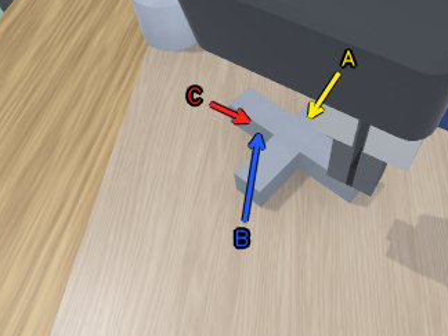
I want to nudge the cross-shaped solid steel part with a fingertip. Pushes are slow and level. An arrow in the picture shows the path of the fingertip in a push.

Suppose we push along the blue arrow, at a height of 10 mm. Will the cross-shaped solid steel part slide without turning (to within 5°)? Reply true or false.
false
